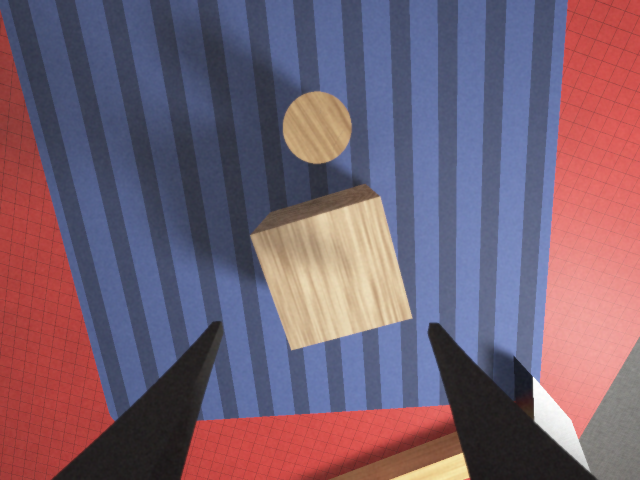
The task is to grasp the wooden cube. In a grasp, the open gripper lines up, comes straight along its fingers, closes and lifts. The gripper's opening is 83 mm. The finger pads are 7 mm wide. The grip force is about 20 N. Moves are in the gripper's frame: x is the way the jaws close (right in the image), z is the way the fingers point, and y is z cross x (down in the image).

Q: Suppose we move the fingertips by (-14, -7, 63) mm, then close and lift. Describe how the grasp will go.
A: A finger hits the wooden cube on the way in.

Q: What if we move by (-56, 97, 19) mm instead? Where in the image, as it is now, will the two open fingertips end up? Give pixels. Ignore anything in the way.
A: (158, 428) and (300, 429)

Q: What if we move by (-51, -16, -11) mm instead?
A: (67, 311) and (298, 312)
